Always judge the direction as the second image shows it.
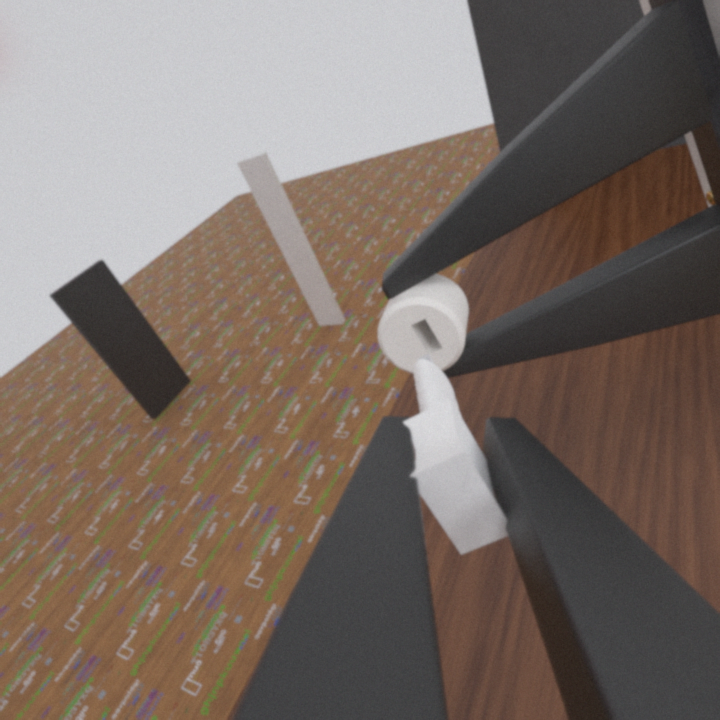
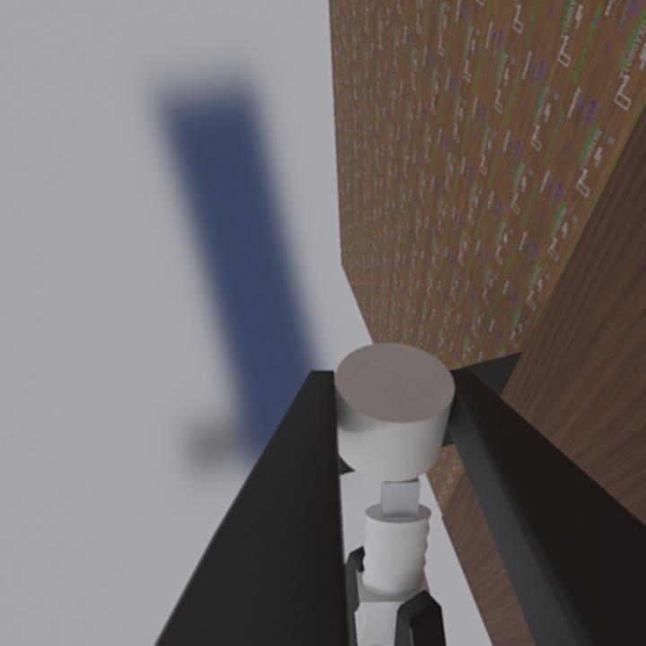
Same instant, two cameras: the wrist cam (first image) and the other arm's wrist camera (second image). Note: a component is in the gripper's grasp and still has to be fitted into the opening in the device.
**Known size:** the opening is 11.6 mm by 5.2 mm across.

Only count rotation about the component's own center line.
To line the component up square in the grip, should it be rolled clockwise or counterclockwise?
counterclockwise

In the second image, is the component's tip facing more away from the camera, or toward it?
toward

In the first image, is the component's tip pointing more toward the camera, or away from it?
away
